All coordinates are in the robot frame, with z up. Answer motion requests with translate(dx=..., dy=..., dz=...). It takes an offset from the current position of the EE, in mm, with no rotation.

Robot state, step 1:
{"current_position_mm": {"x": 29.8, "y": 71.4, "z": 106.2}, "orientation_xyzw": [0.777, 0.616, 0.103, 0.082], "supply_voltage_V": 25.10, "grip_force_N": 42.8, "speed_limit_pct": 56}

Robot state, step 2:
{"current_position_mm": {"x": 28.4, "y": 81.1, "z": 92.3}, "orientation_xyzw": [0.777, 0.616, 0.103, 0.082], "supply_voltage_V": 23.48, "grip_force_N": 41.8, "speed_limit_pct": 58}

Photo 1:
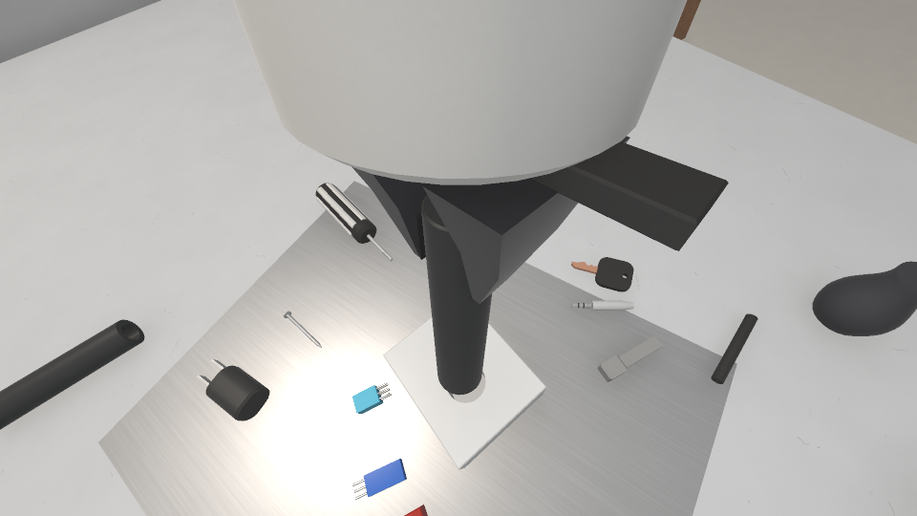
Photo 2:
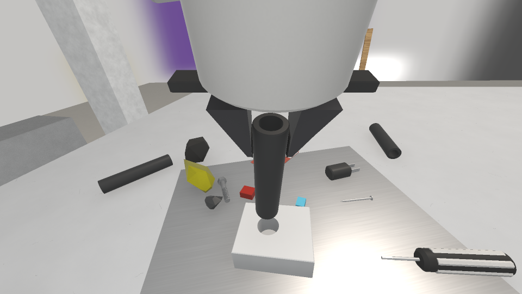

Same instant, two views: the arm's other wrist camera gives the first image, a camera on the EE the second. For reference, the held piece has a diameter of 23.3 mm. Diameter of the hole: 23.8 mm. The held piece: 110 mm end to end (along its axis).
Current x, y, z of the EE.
{"x": 28.4, "y": 81.1, "z": 92.3}
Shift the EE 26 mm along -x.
translate(dx=-26.0, dy=0.0, dz=0.0)
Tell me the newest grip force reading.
41.8 N
